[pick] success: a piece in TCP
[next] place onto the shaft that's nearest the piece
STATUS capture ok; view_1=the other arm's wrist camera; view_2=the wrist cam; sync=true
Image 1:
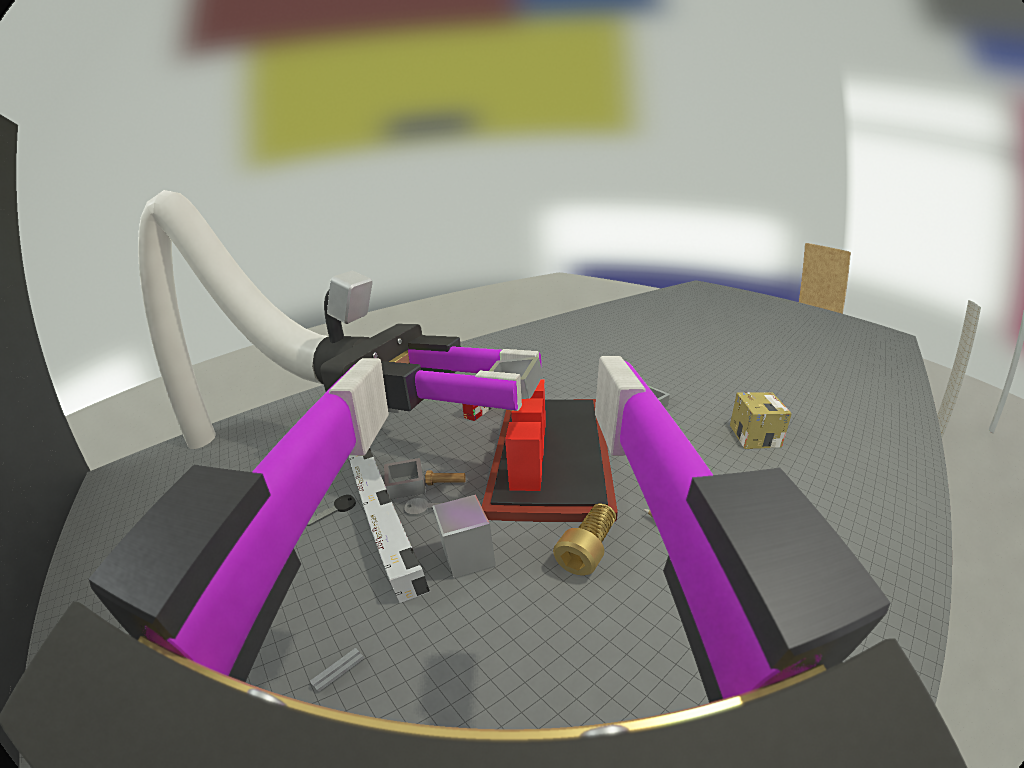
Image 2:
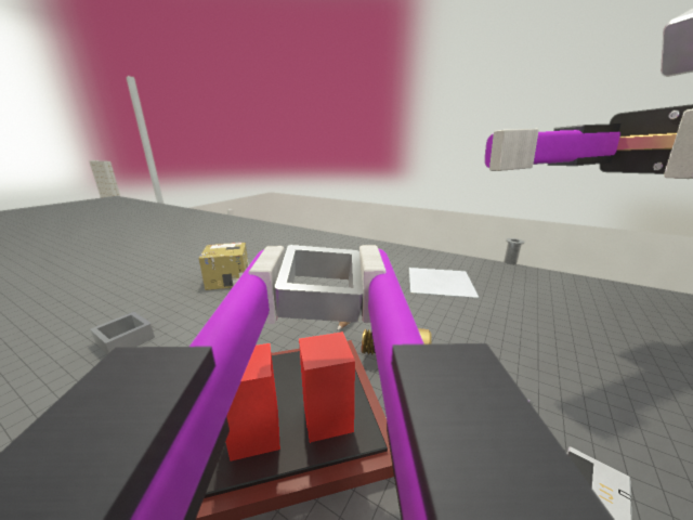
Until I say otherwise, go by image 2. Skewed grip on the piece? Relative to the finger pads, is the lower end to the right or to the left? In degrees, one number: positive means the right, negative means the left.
-5
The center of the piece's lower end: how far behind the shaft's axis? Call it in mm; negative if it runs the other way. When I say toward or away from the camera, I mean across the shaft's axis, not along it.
-4.8
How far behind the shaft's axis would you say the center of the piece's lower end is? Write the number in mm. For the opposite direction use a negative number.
-4.8
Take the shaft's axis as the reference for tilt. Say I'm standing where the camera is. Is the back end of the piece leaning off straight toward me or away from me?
Toward
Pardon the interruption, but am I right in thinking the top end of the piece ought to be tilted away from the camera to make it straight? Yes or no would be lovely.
Yes
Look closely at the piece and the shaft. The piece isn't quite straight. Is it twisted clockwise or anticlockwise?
clockwise
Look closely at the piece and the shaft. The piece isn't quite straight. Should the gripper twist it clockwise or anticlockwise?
anticlockwise
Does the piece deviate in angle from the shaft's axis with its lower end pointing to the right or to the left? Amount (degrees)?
Left, 5 degrees
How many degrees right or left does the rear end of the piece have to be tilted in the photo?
5° left.
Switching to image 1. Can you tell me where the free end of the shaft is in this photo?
[523, 430]
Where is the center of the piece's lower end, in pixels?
[515, 387]
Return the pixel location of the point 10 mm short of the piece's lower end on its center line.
[511, 375]
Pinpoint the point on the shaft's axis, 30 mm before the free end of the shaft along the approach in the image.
[521, 394]
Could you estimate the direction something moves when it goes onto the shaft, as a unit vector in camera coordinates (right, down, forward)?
[0.05, 0.91, 0.42]
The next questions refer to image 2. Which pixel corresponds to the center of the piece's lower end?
[320, 294]
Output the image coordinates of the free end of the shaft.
[325, 349]
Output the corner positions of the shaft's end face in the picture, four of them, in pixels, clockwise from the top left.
[298, 338], [342, 331], [355, 361], [304, 370]
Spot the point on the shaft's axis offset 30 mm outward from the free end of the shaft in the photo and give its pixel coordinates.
[323, 298]
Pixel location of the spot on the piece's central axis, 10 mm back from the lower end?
[321, 276]
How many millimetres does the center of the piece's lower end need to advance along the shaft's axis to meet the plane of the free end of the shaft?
34.6 mm
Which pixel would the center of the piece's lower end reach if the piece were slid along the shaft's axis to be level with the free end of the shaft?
[322, 355]
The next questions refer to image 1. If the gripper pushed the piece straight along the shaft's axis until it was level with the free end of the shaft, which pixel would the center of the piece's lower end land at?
[517, 428]
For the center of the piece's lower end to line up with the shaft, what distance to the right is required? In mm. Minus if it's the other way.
4.2
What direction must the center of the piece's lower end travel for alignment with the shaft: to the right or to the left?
Right
